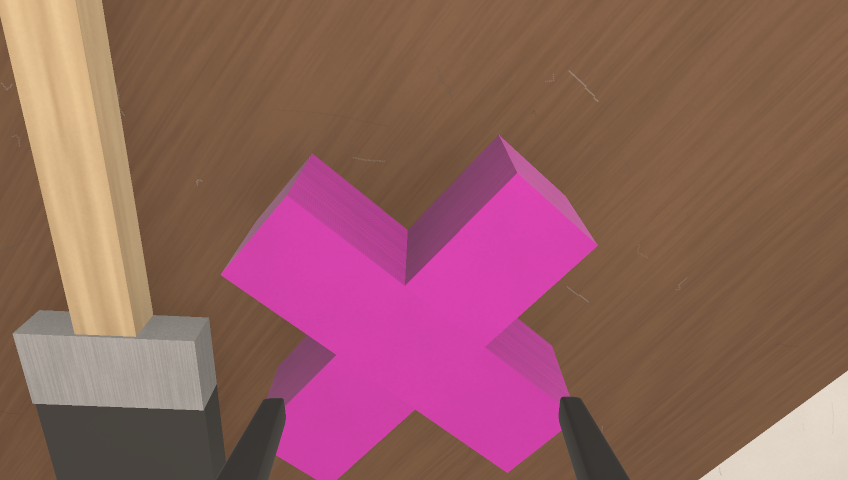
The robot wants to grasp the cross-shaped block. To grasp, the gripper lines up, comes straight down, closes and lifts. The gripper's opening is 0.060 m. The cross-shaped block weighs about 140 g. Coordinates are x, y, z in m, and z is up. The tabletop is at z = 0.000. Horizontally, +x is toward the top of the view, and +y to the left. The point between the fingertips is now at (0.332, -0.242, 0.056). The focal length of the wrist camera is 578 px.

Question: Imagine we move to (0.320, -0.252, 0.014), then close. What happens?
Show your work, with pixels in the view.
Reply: Open fingertips: (353, 342) and (557, 341)
Their height above the table: 0.014 m
Way in: a finger hits the cross-shaped block at (342, 375).
Answer: A finger hits the cross-shaped block on the way in.

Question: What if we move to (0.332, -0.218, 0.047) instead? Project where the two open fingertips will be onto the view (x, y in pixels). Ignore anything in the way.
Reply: (188, 382) and (446, 381)

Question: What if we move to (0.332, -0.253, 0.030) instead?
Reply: (349, 340) and (580, 339)

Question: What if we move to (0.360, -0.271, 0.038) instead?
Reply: (419, 256) and (682, 255)
